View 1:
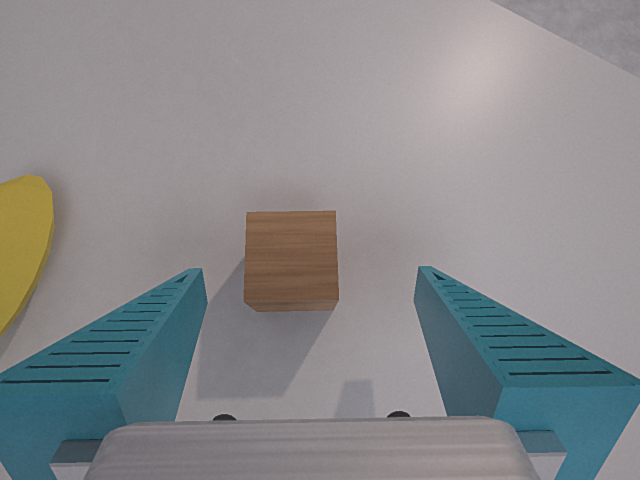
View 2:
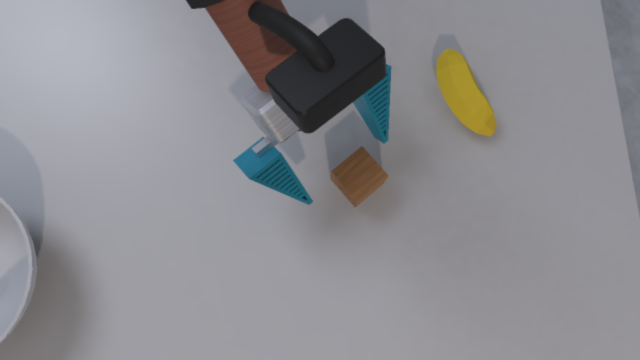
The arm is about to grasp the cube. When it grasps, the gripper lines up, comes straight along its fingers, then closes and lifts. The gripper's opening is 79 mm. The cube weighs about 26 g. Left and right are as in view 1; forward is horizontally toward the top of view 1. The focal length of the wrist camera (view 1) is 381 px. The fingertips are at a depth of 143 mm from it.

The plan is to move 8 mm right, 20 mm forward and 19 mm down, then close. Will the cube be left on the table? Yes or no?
No
